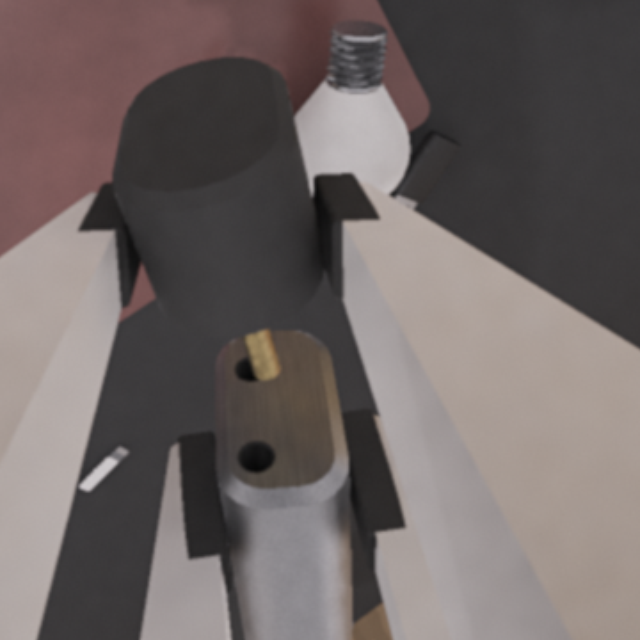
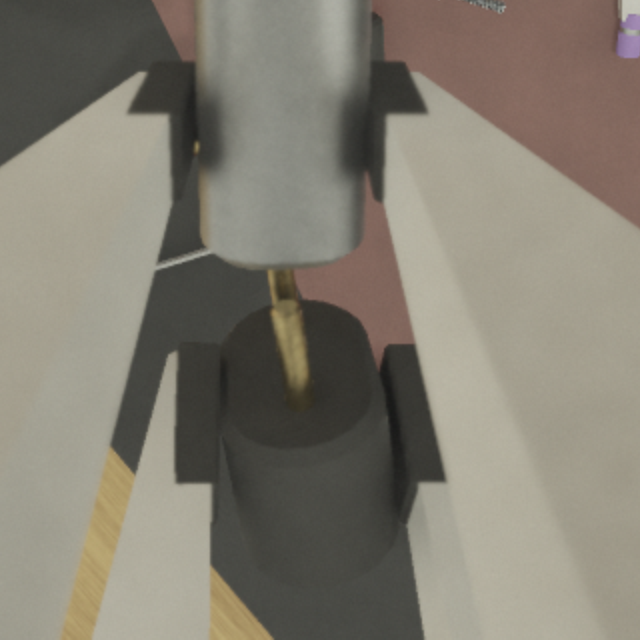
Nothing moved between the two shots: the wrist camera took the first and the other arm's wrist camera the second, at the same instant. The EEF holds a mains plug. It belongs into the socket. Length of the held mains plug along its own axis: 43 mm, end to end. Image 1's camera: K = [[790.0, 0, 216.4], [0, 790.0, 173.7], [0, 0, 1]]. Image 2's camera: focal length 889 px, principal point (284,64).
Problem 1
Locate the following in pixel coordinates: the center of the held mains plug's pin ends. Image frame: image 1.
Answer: (264,329)

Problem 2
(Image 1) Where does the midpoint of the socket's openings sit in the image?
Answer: (253,410)

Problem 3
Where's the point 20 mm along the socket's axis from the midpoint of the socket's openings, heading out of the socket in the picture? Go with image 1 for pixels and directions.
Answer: (243,325)

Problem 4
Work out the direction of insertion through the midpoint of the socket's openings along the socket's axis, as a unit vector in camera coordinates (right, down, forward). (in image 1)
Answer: [0.11, 0.83, 0.54]

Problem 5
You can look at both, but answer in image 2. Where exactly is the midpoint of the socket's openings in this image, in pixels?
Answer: (305,212)

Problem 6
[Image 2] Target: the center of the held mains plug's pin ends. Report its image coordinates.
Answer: (280,271)

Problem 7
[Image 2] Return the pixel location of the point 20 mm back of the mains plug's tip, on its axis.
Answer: (297,379)

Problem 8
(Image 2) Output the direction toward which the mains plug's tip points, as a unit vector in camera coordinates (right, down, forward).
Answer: [-0.14, -0.94, -0.31]

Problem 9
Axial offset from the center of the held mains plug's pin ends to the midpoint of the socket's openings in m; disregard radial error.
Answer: 0.013 m

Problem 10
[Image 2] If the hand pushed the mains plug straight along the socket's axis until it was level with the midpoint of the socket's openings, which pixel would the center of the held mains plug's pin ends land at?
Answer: (280,195)

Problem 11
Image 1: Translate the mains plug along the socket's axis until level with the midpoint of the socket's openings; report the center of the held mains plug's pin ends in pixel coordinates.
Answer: (269,381)

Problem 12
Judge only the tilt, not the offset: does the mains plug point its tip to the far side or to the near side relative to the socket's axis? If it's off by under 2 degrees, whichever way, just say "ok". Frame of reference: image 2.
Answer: ok

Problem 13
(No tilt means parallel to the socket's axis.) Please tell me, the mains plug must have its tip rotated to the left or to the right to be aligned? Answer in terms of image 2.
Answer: To the right.

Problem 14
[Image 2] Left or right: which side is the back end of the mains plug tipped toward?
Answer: Right

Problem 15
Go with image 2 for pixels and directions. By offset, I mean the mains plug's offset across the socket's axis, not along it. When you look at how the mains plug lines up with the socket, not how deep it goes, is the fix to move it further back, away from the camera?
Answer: No

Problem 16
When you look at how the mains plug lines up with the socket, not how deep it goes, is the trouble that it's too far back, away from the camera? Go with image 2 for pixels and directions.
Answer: Yes

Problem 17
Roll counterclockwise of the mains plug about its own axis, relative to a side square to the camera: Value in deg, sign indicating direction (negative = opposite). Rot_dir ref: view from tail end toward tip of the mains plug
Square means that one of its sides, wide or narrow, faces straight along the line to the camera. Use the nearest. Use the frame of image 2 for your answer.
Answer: 0
